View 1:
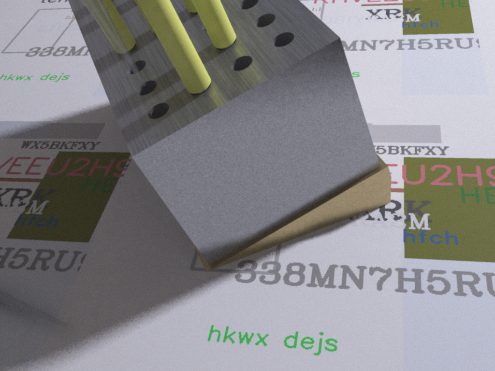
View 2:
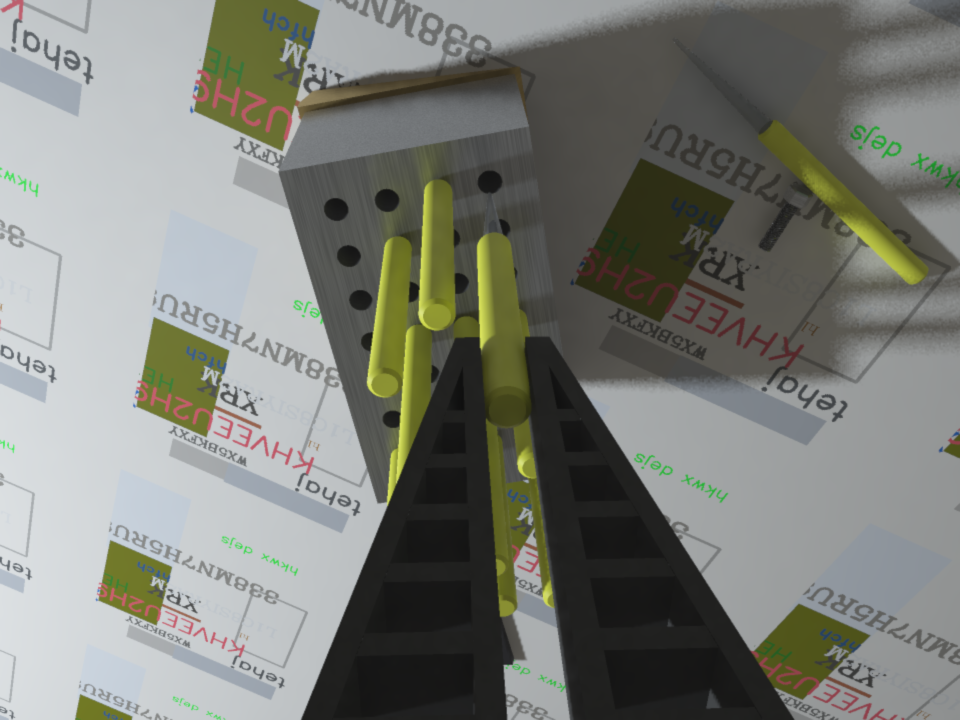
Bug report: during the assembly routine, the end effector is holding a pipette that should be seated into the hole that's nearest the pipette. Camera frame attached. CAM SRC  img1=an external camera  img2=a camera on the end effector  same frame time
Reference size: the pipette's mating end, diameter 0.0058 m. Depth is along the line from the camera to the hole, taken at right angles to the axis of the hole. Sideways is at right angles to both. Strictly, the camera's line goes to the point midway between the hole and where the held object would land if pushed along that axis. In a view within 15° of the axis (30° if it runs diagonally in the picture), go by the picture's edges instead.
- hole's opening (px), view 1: x=158, y=110
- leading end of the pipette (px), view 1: x=144, y=84
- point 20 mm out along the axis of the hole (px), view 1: x=129, y=63
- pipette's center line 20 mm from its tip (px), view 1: x=113, y=35
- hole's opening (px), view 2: x=489, y=182
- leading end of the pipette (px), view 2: x=489, y=194
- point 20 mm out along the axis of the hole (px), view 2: x=493, y=207
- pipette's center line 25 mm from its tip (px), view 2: x=492, y=223
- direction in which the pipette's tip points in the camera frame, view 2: [-0.02, -0.45, 0.89]
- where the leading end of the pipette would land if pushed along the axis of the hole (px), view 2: x=487, y=180
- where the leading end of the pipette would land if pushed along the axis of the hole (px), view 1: x=160, y=111
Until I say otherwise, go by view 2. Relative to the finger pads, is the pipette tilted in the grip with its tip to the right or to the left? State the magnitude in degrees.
1° right
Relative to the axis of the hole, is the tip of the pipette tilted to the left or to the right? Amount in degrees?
1° right
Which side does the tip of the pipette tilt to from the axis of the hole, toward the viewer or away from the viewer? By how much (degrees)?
4° away
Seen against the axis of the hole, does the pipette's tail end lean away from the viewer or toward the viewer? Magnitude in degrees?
4° toward
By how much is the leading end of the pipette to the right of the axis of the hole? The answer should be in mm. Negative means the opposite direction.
-0.5
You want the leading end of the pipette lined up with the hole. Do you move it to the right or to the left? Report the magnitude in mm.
0.5 mm right
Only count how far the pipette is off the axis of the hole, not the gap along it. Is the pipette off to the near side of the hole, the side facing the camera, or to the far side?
near
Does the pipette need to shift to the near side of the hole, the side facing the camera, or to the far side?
far
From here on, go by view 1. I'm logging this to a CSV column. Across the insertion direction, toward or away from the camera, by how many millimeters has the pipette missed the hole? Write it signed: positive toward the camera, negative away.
0.6
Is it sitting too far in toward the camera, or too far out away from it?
Too far in toward the camera
